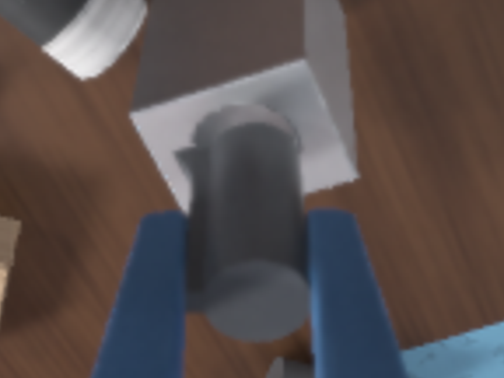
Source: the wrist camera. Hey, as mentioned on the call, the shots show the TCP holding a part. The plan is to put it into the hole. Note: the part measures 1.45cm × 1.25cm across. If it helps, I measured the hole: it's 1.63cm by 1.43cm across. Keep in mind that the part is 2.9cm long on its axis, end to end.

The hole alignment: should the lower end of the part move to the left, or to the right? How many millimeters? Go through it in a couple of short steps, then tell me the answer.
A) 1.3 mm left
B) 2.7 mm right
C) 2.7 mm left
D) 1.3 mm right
Tip at [254, 161], hole at [245, 149]
Gap along the axis ≈ 3.3 mm
Pushed straight in, it lands at [254, 146]
Its miss has a component of 9.2 px to the right
Scale that way ≈ 7.3 px/mm
Offset = 9.2 / 7.3 = 1.3 mm
Final answer: A
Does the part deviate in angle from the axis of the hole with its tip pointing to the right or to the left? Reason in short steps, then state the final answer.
Tip at [254, 161]
20 mm back along its center line: [256, 254]
If it were straight, that would be at [250, 261]
The difference has a component of 5.4 px to the right
At about 8.31 px/mm, that's 5.4 / 8.31 = 0.6 mm
Its back end leans asin(0.6 / 20) = 2° that way, so its tip points to the left
Final answer: left
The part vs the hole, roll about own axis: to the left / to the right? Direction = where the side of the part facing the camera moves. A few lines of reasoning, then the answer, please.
Across its tip, its midline runs from [200, 161] to [308, 160]
Matched to the hole, that would run from [204, 177] to [304, 144]
So it's rolled about 21° to the right
Final answer: right
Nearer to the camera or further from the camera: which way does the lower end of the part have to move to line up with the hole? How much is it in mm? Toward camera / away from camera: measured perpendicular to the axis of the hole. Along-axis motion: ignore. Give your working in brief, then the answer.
Tip at [254, 161], hole at [245, 149]
Gap along the axis ≈ 3.3 mm
Pushed straight in, it lands at [254, 146]
Its miss has a component of 2.9 px nearer to the camera
Scale that way ≈ 5.78 px/mm
Offset = 2.9 / 5.78 = 0.5 mm
Final answer: further, 0.5 mm
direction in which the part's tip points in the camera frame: [0.00, -0.40, 0.91]
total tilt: 4°
